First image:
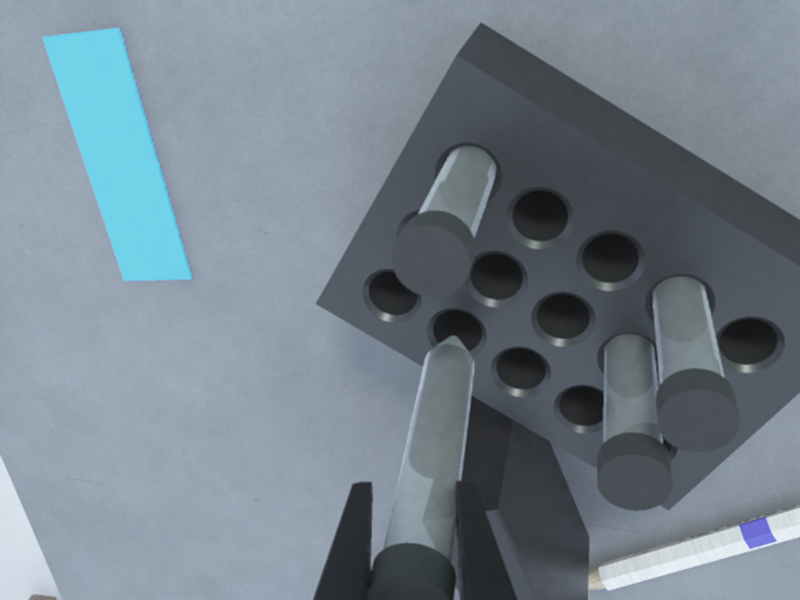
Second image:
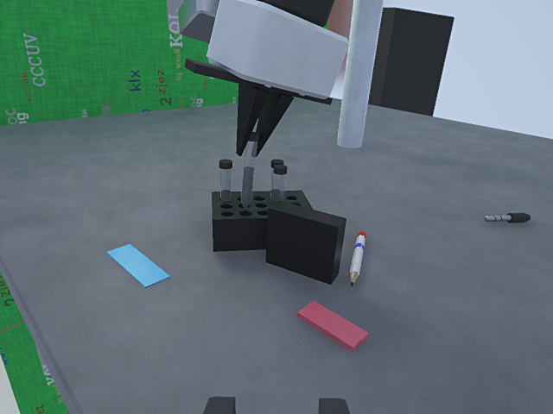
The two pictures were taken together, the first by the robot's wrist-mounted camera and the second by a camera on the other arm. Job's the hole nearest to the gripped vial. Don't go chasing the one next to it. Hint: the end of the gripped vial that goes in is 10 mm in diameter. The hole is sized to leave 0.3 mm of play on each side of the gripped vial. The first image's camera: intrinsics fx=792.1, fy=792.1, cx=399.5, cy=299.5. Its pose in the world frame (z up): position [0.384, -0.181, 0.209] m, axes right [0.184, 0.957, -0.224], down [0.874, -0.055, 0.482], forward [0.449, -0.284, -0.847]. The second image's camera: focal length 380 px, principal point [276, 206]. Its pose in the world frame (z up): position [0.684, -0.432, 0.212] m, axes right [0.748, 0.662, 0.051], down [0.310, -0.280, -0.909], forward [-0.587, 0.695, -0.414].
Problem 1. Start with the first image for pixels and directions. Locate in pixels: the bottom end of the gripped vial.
[453, 340]
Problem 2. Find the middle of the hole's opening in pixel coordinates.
[456, 334]
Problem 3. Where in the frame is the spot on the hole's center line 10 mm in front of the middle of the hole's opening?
[448, 360]
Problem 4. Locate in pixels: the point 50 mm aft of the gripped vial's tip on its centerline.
[423, 516]
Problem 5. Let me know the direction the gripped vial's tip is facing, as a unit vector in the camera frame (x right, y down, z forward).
[0.15, -0.49, 0.86]
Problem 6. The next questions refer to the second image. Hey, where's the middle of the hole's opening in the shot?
[245, 212]
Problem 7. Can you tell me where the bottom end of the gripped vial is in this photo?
[245, 208]
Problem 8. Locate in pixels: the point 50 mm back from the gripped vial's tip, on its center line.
[250, 153]
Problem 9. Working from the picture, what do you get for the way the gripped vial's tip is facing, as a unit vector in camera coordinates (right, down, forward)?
[-0.11, 0.92, 0.37]
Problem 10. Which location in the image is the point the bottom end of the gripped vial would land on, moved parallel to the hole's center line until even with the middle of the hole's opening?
[245, 212]
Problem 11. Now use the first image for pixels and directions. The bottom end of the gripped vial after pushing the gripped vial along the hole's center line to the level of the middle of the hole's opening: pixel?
[456, 331]
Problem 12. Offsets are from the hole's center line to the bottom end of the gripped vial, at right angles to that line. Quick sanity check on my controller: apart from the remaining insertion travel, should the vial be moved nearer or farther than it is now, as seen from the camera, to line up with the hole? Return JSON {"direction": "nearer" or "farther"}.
{"direction": "farther"}
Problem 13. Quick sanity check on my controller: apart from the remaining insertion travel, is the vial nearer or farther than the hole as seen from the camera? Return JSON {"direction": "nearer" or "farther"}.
{"direction": "nearer"}
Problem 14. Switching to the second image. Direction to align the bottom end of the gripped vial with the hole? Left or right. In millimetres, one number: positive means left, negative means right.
-0.4
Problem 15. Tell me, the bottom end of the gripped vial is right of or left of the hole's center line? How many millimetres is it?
left, 0.4 mm
